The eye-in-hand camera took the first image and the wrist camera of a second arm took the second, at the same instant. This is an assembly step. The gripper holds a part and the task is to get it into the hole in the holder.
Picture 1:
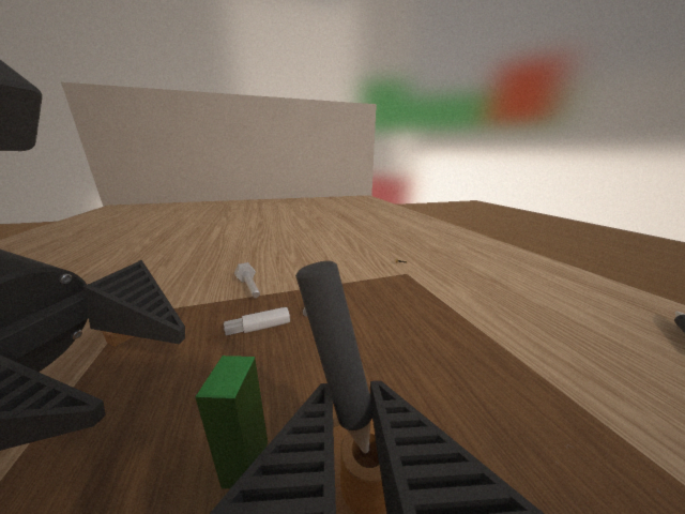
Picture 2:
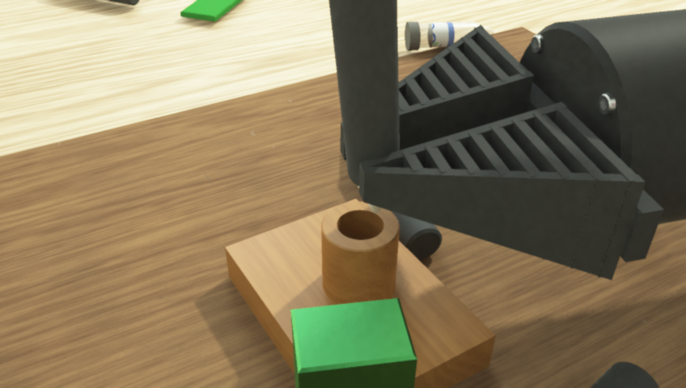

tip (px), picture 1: (365, 450)
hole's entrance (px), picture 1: (368, 449)
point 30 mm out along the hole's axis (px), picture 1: (371, 395)
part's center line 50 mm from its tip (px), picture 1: (334, 337)
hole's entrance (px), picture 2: (360, 224)
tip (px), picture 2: (376, 209)
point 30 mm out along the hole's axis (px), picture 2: (362, 135)
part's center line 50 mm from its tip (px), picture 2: (367, 74)
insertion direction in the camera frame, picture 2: [0.00, 0.80, 0.60]
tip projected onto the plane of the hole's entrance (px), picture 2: (375, 226)
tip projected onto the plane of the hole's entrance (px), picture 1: (364, 460)

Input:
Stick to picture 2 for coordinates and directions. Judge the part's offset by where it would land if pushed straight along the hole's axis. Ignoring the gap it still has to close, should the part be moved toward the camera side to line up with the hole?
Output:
No

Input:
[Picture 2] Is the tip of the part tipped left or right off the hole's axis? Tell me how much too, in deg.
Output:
right, 4 degrees

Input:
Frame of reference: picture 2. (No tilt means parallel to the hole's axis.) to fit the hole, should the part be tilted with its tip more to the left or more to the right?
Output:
left

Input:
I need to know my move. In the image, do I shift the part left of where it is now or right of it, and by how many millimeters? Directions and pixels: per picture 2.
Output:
Left of it, 4.3 mm

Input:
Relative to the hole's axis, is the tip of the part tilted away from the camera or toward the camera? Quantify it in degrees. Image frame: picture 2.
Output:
away, 15 degrees

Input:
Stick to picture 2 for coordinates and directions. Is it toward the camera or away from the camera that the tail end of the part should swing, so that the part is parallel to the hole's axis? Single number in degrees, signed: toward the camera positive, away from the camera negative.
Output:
-15

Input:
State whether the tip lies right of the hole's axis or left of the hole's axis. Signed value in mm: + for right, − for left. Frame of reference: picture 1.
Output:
-1.0

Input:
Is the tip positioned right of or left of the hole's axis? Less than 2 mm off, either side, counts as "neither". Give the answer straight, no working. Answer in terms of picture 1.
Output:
neither
